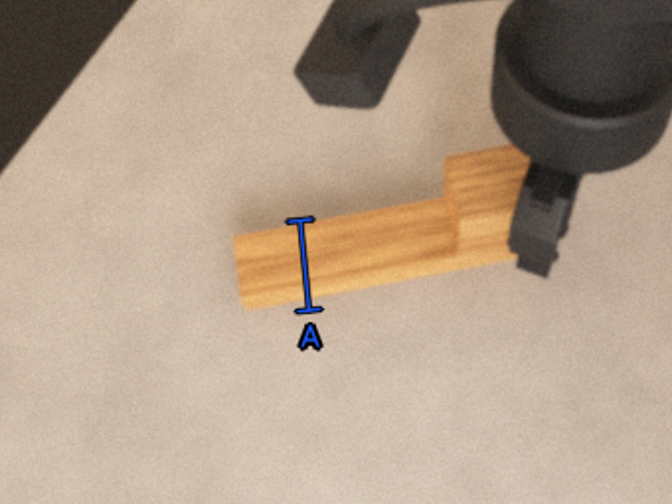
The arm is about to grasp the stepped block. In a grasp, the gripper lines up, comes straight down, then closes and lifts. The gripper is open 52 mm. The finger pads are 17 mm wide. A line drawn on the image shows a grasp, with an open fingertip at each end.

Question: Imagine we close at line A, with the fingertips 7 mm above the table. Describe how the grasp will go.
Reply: It's held firmly, and lifts cleanly.
